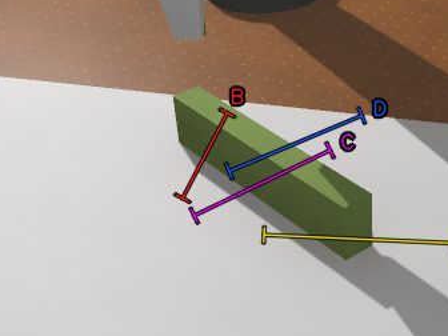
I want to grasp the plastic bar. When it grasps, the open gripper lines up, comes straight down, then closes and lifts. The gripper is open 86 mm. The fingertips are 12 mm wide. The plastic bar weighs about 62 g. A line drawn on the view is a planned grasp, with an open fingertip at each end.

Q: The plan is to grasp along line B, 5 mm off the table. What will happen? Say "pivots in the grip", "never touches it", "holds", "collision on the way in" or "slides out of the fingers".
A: holds
